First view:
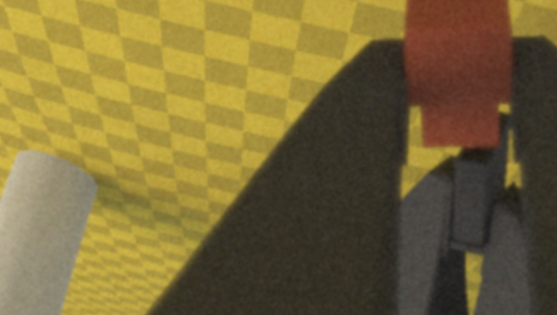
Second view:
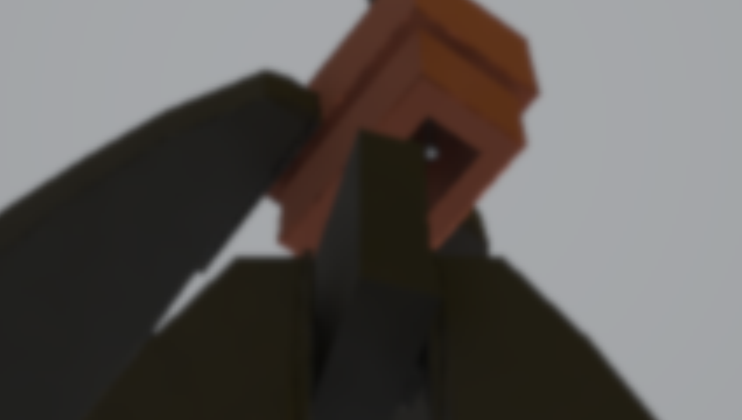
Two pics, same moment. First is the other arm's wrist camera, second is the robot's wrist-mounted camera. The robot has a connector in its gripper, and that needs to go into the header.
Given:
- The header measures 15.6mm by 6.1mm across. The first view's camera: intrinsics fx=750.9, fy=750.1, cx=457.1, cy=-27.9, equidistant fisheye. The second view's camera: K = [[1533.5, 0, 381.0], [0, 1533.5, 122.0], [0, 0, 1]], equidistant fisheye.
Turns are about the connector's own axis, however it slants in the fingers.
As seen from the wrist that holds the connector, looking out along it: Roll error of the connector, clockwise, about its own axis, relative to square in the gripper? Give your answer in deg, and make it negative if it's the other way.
17
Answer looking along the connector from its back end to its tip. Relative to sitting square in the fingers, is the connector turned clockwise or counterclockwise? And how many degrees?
17° clockwise
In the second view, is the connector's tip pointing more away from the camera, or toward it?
Away
